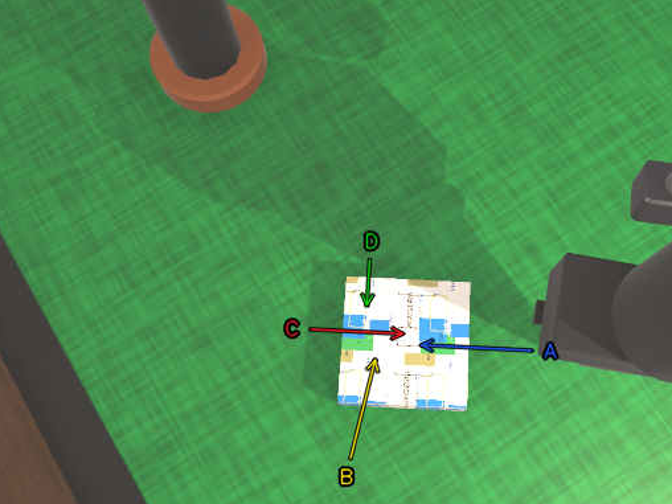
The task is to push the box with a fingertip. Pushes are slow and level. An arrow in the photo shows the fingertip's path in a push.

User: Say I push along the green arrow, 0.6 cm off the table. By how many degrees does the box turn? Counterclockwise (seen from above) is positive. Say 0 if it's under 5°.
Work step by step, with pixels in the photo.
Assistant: The push goes from [369, 259] to [366, 305].
In the photo, it goes mostly down.
The center of mass is at [405, 343].
The push's line passes left of the center of mass.
Pushing down, left of the center of mass, turns it counterclockwise.
Answer: 14
